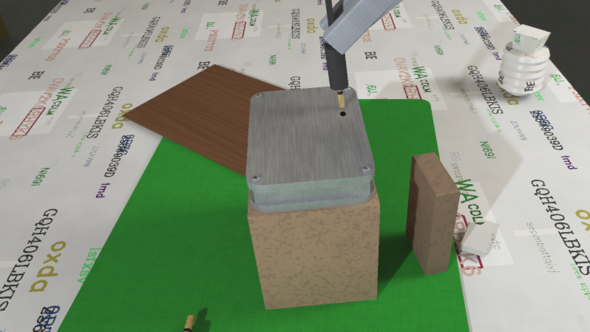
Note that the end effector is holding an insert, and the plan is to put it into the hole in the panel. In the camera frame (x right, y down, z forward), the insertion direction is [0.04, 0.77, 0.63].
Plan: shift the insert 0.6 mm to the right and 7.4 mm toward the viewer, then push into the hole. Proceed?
No. Tilt the insert's upper end 5.0° to the right, pivoting on its tip. Then make that move, and slide it straight in.

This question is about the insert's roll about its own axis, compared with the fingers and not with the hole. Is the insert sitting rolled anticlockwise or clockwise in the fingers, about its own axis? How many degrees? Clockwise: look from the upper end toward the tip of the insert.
Can't tell exactly from this view: probably between 30.0° clockwise and 25.0° anticlockwise. I'd look again from closer, or from another side.
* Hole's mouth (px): (342,113)
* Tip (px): (341,105)
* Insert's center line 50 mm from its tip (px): (332,30)
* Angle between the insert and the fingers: 51.3°
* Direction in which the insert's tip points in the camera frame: [0.13, 0.77, 0.63]
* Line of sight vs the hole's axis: 57.1°
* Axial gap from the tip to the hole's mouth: 1.2 mm
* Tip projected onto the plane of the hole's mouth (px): (341,107)
